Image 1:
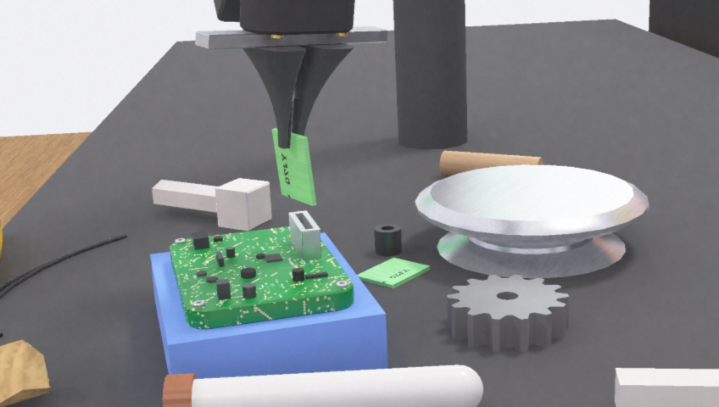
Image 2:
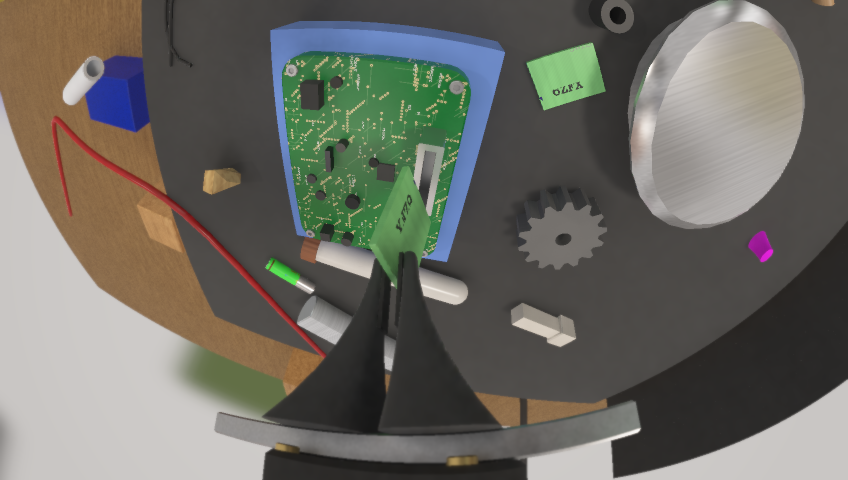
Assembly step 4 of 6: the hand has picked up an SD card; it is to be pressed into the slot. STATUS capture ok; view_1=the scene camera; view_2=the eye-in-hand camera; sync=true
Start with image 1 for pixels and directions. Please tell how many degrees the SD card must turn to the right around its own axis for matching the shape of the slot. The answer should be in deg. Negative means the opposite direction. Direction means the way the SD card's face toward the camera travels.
-25

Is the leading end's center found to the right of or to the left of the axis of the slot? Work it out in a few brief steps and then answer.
Leading end at (298, 199), slot at (304, 220)
Gap along the axis ≈ 9.9 mm
Pushed straight in, it lands at (300, 220)
Its miss has a component of 3.8 px to the left
Scale that way ≈ 2.19 px/mm
Offset = 3.8 / 2.19 = 1.7 mm
Answer: left

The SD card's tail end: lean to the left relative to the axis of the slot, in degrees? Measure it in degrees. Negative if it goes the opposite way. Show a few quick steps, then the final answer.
Leading end at (298, 199)
20 mm back along its center line: (292, 158)
If it were straight, that would be at (296, 157)
The difference has a component of 3.3 px to the left
At about 2.23 px/mm, that's 3.3 / 2.23 = 1.5 mm
Its tail end leans asin(1.5 / 20) = 4° that way, so its leading end points to the right
Answer: 4

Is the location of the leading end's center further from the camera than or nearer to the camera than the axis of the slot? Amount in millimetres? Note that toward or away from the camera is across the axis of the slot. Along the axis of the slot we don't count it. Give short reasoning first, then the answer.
Image 1: leading end at (298, 199), slot at (304, 220)
Image 2: leading end at (417, 196), slot at (425, 182)
Let g be the gap along the axis, d the offset away from image 1's camera, and s the offset to the right in image 1
s ≈ -1.7 mm
In image 1 it looks 9.8 mm out along the axis: 0.95 g + 0.3 d = 9.8
In image 2 it looks 4.7 mm out along the axis: 0.58 g - 0.8 d + 0.14 s = 4.7
Solving: g = 10.0 mm, d = 1.1 mm
Answer: further, 1.1 mm

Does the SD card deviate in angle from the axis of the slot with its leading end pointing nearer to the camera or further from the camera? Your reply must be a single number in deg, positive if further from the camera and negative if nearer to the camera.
5

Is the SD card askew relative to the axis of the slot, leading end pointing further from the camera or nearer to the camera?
further
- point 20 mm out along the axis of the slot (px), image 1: (301, 178)
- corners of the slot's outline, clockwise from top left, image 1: (294, 213), (302, 212), (314, 228), (305, 229)
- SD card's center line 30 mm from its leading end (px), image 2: (393, 269)
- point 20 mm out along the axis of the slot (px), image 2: (418, 220)
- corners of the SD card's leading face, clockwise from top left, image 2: (402, 166), (409, 165), (431, 222), (425, 222)
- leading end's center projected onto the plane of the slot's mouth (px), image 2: (421, 179)

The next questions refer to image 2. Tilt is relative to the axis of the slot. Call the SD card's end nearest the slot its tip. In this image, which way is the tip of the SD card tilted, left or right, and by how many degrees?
Right, 5 degrees

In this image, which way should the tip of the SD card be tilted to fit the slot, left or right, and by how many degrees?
Left, 5 degrees
